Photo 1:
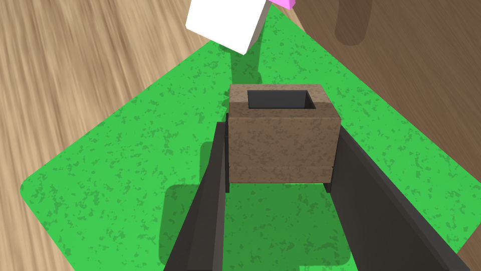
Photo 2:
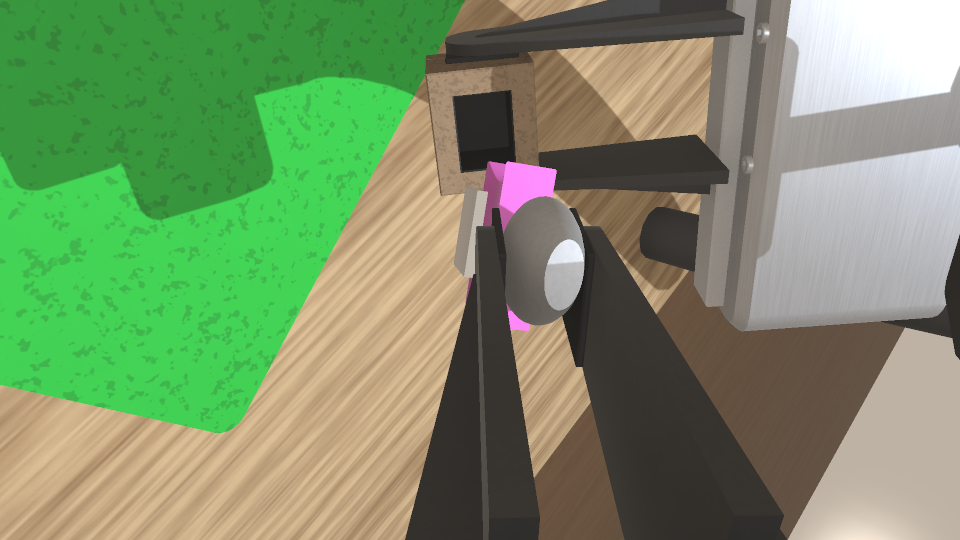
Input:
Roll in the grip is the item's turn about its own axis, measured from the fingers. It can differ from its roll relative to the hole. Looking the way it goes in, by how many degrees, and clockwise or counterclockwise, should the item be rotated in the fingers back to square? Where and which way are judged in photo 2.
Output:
It should be rotated 9° counterclockwise back to square.

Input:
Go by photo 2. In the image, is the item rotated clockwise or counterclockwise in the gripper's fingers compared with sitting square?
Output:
clockwise

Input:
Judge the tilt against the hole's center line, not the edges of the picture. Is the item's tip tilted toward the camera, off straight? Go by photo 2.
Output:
No.

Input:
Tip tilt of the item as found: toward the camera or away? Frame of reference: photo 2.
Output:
As found, the tip is tilted 18° away from the camera.

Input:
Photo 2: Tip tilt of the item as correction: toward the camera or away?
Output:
As correction, the tip should be tilted 18° toward the camera.

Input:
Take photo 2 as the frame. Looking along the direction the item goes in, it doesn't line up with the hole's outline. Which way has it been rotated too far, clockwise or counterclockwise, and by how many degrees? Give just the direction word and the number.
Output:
clockwise 17

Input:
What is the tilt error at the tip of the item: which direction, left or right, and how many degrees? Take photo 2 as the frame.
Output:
Left, 10°

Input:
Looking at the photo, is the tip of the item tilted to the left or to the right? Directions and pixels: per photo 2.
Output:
To the left.

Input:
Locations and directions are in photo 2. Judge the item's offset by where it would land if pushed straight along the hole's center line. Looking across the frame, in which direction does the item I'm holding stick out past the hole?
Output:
To the left.

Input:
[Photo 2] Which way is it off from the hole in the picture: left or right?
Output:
Left

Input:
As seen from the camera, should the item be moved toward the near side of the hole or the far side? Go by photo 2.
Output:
near

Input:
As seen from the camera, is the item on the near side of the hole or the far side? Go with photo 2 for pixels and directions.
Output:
far
